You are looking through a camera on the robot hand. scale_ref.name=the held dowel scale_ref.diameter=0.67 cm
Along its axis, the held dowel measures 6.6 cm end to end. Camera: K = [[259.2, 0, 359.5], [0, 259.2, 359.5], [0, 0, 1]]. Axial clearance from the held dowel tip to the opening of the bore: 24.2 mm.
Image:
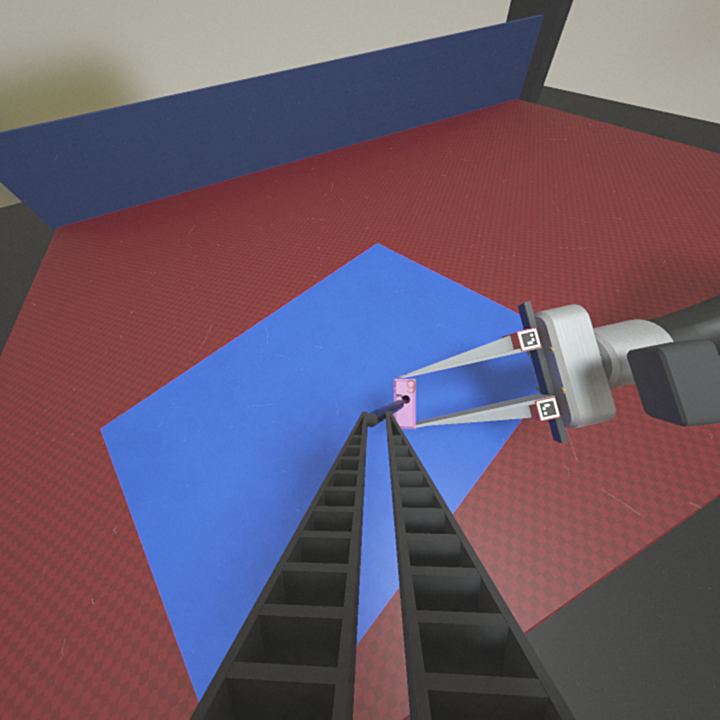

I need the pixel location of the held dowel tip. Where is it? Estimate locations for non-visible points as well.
(399, 404)
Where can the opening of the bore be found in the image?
(405, 399)
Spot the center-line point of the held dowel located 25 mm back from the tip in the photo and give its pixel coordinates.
(391, 408)
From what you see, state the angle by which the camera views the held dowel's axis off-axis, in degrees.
13
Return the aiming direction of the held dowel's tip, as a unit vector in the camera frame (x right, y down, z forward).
[0.34, 0.05, 0.94]
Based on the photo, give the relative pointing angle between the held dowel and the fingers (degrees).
23
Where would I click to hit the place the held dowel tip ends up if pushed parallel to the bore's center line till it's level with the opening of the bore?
(400, 401)
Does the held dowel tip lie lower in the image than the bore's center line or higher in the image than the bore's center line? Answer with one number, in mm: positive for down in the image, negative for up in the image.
2
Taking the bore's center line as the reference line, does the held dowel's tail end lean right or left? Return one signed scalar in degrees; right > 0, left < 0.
-10
